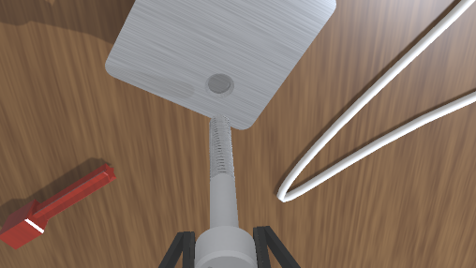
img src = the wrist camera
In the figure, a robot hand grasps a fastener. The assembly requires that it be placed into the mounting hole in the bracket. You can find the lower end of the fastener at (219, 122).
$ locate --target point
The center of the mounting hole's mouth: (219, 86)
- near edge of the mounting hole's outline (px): (218, 76)
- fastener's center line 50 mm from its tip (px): (225, 248)
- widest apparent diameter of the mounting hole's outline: 23 px
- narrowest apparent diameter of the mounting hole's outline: 19 px
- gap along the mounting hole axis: 16.2 mm
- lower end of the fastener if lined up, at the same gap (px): (221, 110)
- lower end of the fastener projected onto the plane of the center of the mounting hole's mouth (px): (217, 97)
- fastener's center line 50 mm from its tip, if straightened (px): (230, 251)
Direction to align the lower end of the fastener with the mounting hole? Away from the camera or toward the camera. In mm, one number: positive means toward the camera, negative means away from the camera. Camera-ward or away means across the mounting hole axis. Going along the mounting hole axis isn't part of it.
5.6
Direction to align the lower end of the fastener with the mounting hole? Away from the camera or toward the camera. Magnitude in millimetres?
toward, 5.6 mm
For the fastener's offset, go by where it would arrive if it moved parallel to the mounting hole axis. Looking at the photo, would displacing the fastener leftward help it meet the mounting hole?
No
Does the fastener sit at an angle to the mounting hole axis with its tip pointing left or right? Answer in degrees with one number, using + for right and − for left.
1
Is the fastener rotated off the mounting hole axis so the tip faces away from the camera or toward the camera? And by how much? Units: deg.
away, 1°
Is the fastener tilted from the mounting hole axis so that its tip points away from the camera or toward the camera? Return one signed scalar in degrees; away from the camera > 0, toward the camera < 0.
1
